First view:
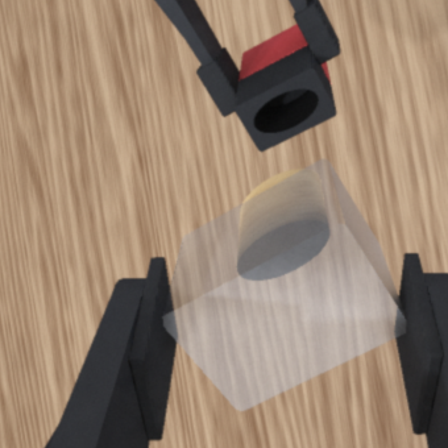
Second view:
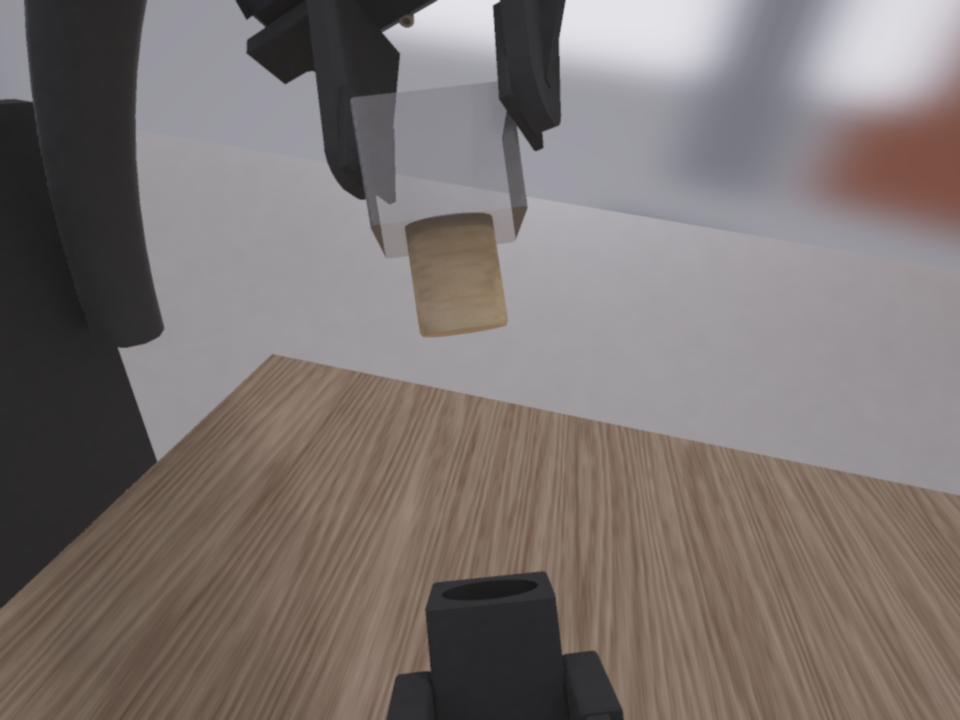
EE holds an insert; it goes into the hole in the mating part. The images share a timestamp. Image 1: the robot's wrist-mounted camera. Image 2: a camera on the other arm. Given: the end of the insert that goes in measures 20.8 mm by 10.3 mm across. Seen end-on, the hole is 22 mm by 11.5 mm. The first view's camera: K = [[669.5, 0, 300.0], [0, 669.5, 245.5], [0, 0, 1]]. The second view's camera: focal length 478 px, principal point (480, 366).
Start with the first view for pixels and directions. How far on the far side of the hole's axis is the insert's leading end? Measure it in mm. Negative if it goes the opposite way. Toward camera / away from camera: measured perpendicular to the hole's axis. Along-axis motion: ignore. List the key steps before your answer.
The first view: tip at (279, 194), hole at (285, 111)
The second view: tip at (464, 331), hole at (489, 589)
Let g be the gap along the axis, d the offset away from the first view's camera, and s the offset to the right in the first view
s ≈ -1.9 mm
In the first view it looks 19.0 mm out along the axis: 0.37 g + 0.93 d + 0.01 s = 19.0
In the second view it looks 54.6 mm out along the axis: 0.94 g + 0.29 d + 0.16 s = 54.6
Solving: g = 59.4 mm, d = -3.2 mm
Answer: -3.2
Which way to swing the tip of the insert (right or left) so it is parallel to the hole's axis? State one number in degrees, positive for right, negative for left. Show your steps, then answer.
Tip at (279, 194)
50 mm back along its center line: (286, 322)
If it were straight, that would be at (280, 335)
The difference has a component of 6.5 px right
At about 5.9 px/mm, that's 6.5 / 5.9 = 1.1 mm
Its rear end leans asin(1.1 / 50) = 1° that way, so its tip points left
Answer: 1
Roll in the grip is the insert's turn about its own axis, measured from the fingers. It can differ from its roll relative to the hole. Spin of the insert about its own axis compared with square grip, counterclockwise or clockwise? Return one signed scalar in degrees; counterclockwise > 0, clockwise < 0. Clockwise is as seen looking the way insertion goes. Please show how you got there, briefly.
Across its tip, its midline runs from (244, 214) to (315, 174)
Square in the fingers, that would run from (238, 196) to (321, 193)
So it's rolled about 30° counterclockwise
Answer: 30
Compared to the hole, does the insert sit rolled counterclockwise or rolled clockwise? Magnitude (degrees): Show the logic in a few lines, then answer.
Across its tip, its midline runs from (244, 214) to (315, 174)
Matched to the hole, that would run from (243, 212) to (316, 176)
So it's rolled about 3° counterclockwise
Answer: Counterclockwise, 3°
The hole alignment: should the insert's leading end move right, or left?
Right
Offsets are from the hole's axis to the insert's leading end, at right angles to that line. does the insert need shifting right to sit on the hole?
yes
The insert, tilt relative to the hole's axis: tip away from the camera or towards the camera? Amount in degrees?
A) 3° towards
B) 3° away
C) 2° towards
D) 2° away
B
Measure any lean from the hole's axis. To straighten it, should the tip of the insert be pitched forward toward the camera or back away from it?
The tip should be pitched forward toward the camera.
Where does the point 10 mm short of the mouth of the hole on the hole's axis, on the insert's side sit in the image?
(286, 124)
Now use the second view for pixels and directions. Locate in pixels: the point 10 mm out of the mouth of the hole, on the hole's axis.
(485, 544)
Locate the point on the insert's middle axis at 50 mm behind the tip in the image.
(434, 124)
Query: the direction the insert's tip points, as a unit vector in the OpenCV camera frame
[0.15, 0.99, -0.06]
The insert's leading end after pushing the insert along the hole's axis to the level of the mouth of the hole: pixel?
(491, 595)
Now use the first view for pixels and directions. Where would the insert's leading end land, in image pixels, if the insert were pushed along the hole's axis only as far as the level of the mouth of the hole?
(279, 102)
